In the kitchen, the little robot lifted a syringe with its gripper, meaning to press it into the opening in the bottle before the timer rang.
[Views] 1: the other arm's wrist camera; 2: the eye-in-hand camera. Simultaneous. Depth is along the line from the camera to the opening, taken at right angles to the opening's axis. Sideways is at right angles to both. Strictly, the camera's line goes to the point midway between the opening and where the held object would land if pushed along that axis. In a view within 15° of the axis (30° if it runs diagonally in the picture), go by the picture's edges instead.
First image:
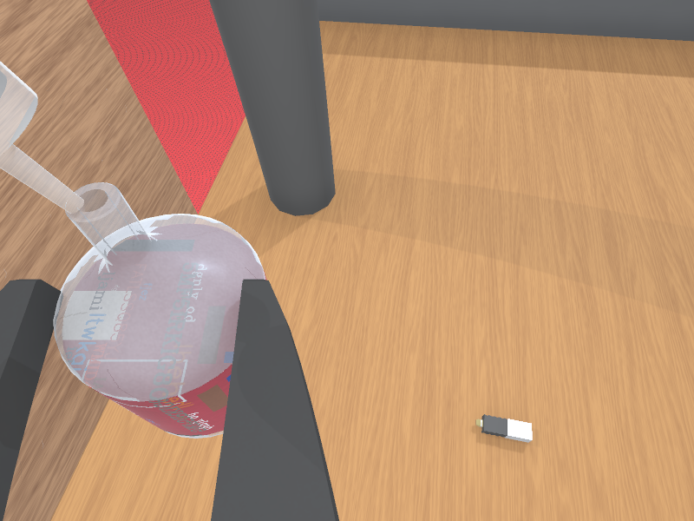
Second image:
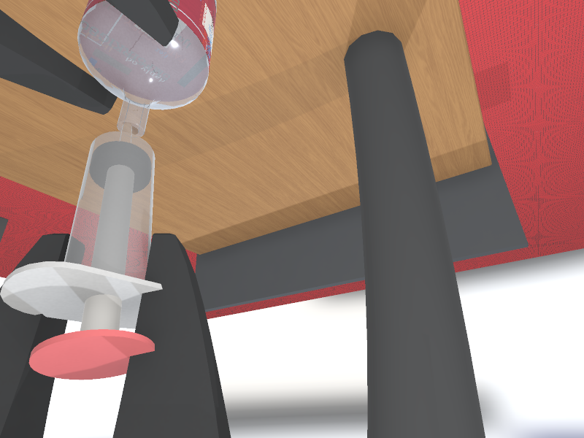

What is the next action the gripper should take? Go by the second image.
Swing the syringe's rear end 3 deg left and 18 deg away from the camera, pivoting on its leading end. Shift the syringe 0.14 cm right and 0.25 cm away from the camera. Then push it straight in.
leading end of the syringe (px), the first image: (76,206)
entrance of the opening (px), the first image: (92,200)
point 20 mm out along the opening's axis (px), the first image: (27,114)
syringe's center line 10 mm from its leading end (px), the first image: (28,171)
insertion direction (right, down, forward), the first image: [0.00, 0.55, 0.83]
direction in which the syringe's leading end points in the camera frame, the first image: [0.31, 0.49, 0.81]
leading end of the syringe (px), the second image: (127,126)
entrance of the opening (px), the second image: (130,130)
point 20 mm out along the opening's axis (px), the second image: (121,171)
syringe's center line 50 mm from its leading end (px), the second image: (114,220)
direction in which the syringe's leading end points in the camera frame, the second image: [-0.21, -0.75, 0.62]
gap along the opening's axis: 0.07 cm
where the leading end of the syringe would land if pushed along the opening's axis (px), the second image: (127,125)
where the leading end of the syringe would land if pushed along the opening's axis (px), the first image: (78,208)
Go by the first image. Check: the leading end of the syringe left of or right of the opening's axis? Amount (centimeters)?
left, 0.29 cm
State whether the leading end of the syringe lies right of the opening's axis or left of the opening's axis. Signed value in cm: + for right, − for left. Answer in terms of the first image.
-0.29
